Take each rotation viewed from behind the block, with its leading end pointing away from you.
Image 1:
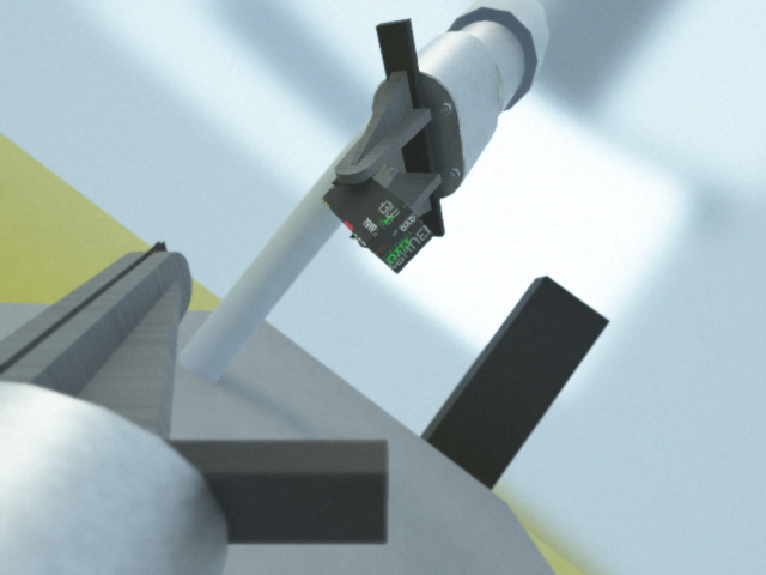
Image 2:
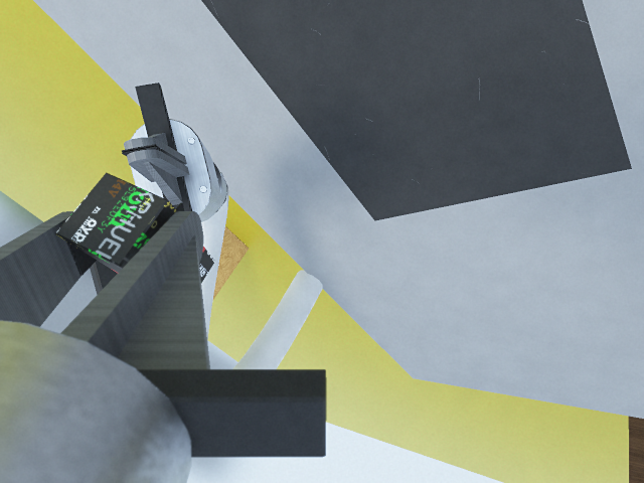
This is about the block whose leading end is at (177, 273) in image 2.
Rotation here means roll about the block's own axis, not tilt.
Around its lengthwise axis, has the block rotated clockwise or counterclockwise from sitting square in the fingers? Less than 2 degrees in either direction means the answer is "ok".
clockwise
